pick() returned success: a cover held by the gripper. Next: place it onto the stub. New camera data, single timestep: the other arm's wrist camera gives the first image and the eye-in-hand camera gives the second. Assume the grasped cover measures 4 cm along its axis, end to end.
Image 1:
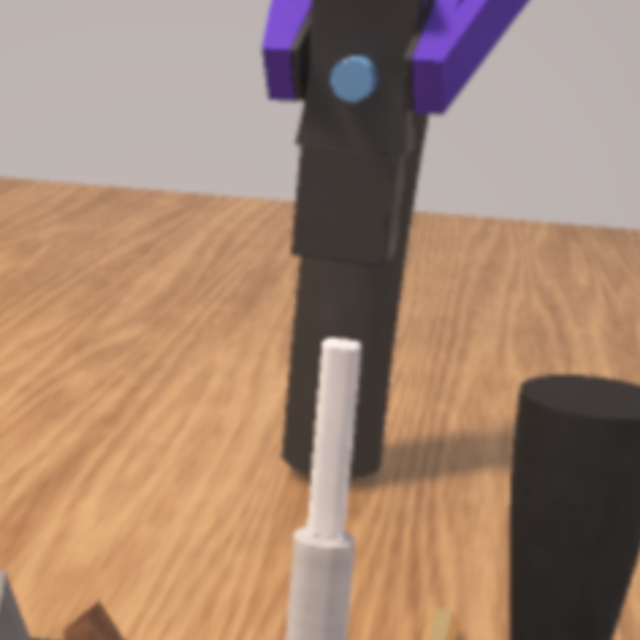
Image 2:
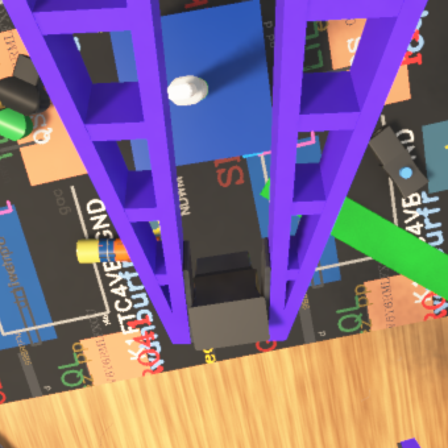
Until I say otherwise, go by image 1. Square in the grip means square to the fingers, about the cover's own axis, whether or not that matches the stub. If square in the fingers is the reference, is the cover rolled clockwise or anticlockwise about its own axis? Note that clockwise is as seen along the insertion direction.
anticlockwise

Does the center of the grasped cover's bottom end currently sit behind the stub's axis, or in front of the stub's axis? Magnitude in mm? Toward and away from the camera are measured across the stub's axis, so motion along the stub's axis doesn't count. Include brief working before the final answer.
Leading end at [343, 254], stub at [342, 342]
Gap along the axis ≈ 27.3 mm
Pushed straight on, it lands at [328, 420]
Its miss has a component of 78.2 px toward the viewer
Scale that way ≈ 1.57 px/mm
Offset = 78.2 / 1.57 = 49.8 mm
=> 49.8 mm in front

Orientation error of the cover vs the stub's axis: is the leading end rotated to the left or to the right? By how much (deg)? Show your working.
Leading end at [343, 254]
30 mm back along its center line: [363, 56]
If it were straight, that would be at [360, 56]
The difference has a component of 3.6 px to the right
At about 6.76 px/mm, that's 3.6 / 6.76 = 0.5 mm
Its back end leans asin(0.5 / 30) = 1° that way, so its leading end points to the left
=> 1° left
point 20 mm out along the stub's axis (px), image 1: [351, 240]
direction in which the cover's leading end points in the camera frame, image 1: [-0.06, 0.94, 0.33]
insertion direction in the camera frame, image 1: [-0.05, 0.95, 0.32]
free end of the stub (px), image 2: [179, 91]
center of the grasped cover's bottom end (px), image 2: [225, 274]
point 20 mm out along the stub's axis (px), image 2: [174, 92]
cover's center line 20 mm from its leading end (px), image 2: [227, 296]
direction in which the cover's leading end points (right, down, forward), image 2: [0.00, -0.35, 0.94]
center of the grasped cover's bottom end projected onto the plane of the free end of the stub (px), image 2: [224, 251]
